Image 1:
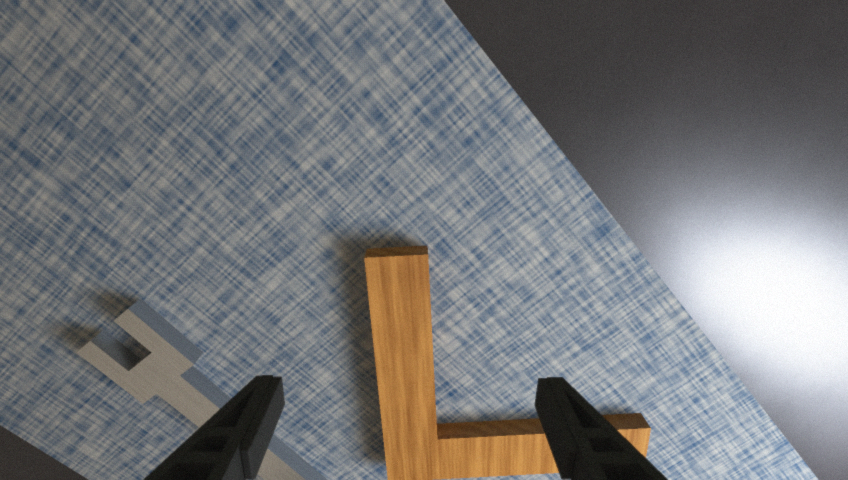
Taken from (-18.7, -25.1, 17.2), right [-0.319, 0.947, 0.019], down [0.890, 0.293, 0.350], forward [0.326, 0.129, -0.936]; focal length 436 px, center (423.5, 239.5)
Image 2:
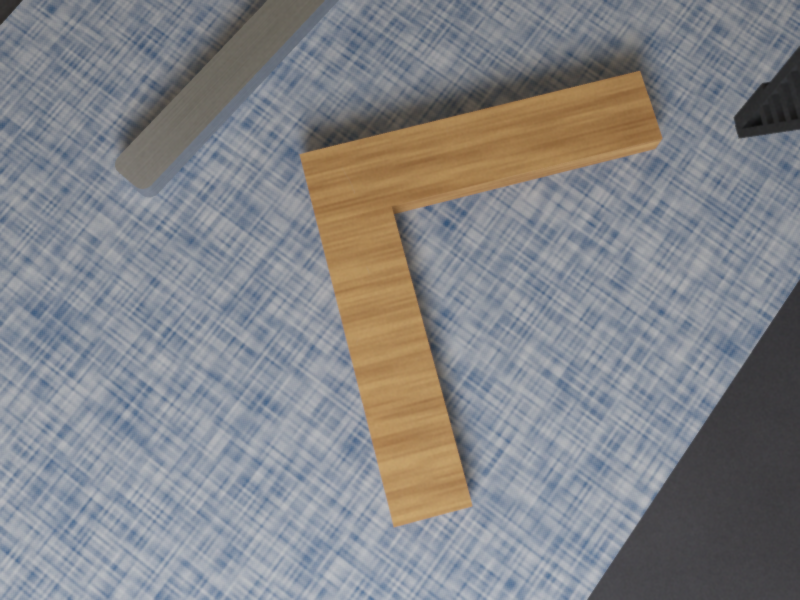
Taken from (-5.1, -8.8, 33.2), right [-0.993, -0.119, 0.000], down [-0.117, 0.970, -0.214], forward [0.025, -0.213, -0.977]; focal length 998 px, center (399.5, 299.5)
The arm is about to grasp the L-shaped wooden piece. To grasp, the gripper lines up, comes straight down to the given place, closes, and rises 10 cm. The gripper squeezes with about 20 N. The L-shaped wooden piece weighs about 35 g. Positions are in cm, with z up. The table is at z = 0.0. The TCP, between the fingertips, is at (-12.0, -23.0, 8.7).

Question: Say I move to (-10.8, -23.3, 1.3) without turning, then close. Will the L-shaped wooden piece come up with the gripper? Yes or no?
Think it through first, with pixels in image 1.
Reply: Open fingertips: (320, 289) and (468, 290)
Their height above the table: 1.3 cm
Way in: clear.
Between the pads: nothing. They close 0.3 cm short of it.
Answer: No
